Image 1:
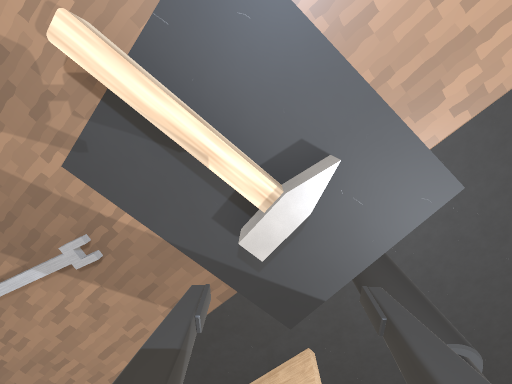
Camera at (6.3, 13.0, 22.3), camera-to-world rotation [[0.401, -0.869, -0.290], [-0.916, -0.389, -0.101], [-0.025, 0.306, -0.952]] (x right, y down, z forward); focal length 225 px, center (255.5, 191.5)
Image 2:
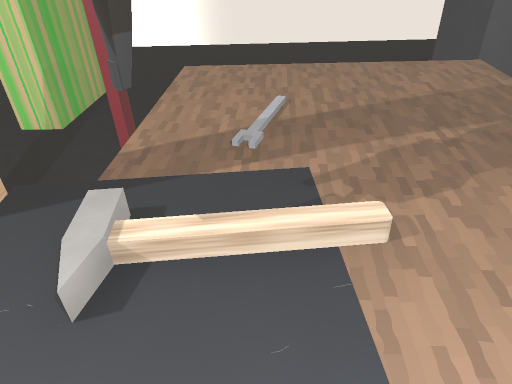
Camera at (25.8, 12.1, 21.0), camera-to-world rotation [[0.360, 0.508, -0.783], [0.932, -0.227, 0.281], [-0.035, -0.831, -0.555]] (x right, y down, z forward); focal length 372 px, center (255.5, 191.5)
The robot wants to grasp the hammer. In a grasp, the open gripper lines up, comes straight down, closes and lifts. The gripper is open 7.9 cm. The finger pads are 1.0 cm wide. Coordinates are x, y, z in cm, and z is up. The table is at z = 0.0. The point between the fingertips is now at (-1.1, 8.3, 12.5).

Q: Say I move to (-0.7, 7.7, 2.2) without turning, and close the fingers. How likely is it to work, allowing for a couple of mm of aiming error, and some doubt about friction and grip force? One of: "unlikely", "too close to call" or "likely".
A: too close to call
